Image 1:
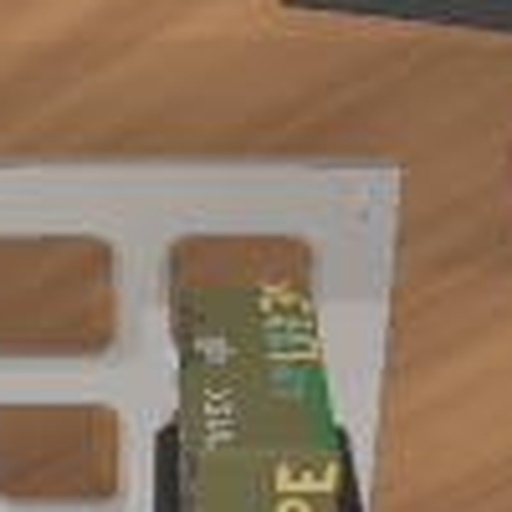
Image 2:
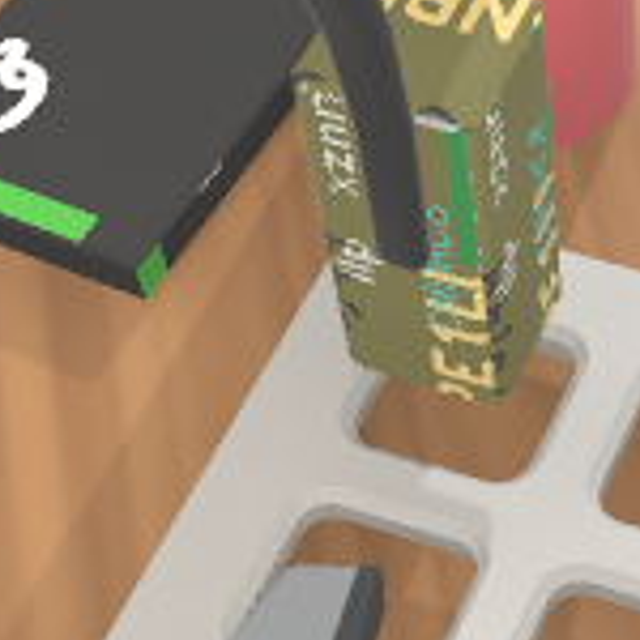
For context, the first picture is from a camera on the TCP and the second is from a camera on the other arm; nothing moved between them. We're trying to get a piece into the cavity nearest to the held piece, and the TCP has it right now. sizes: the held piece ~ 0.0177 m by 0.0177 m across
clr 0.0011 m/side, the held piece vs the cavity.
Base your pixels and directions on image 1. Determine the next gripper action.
It's lined up and straight, so slide it straight in.
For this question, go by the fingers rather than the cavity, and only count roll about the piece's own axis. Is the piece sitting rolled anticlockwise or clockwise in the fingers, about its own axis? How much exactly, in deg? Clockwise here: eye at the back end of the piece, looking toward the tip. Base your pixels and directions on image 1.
0 deg
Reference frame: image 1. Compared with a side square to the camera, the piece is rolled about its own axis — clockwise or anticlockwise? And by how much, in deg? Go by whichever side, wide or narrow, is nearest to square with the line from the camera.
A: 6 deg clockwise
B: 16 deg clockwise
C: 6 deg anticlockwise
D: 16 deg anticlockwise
A
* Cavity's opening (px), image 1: (240, 303)
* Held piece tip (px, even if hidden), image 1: (243, 339)
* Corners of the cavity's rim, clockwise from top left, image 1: (169, 240), (313, 241), (306, 363), (169, 363)
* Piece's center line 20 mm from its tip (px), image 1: (251, 422)
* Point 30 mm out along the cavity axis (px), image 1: (251, 423)
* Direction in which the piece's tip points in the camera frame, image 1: [0.00, -0.57, 0.82]
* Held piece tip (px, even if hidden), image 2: (457, 325)
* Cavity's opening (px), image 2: (465, 385)
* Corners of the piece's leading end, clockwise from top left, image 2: (416, 248), (559, 289), (499, 405), (352, 362)
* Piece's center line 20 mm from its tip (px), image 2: (438, 188)
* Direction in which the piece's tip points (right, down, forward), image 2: [-0.01, 0.51, 0.86]
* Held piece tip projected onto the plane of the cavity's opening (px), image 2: (465, 385)
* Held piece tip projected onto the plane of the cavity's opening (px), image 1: (240, 303)
